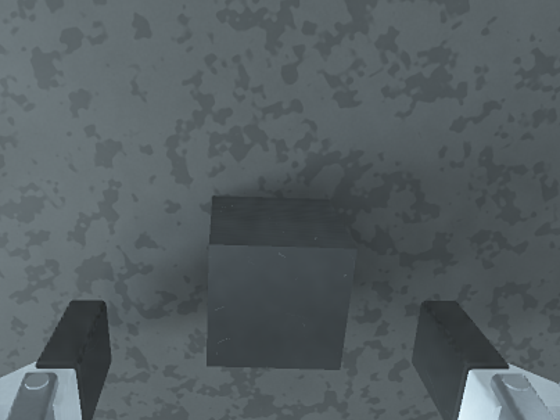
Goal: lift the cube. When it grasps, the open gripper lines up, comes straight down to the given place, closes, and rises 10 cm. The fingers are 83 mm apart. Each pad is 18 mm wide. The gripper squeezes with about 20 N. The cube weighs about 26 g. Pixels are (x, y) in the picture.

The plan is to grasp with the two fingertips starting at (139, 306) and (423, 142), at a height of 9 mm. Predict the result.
It's held firmly, and lifts cleanly.
